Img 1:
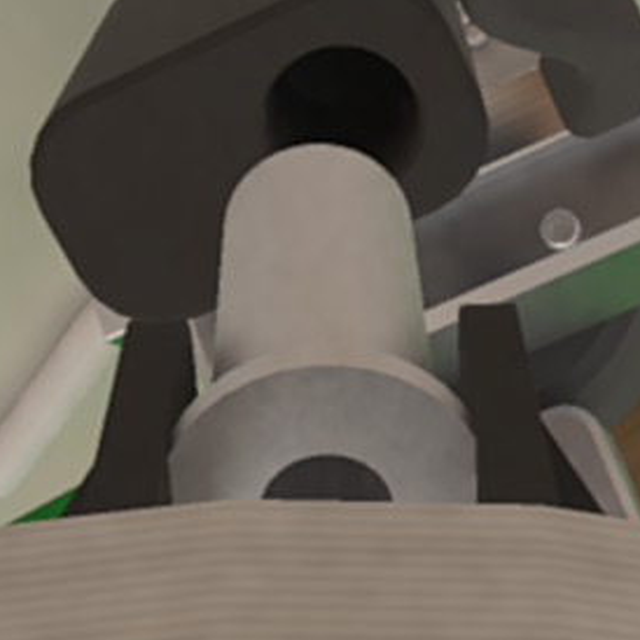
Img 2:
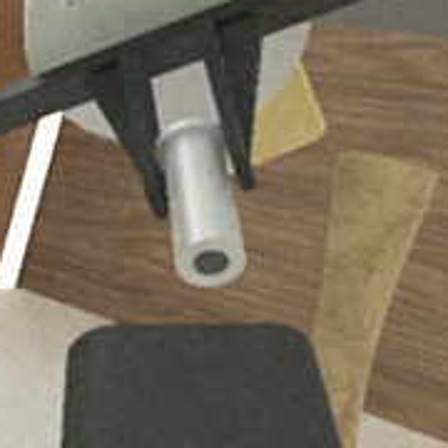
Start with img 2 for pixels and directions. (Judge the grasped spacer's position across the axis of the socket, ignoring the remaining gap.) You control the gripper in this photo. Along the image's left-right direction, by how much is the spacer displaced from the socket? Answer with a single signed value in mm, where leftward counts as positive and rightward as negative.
+1.5 mm
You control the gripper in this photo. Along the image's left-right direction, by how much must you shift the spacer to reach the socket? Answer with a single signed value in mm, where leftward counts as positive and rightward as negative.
-1.5 mm
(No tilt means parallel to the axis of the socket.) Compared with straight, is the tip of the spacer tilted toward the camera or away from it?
The tip is tilted 6° away from the camera.
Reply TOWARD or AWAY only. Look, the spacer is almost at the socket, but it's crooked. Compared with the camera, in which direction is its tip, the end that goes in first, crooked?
AWAY
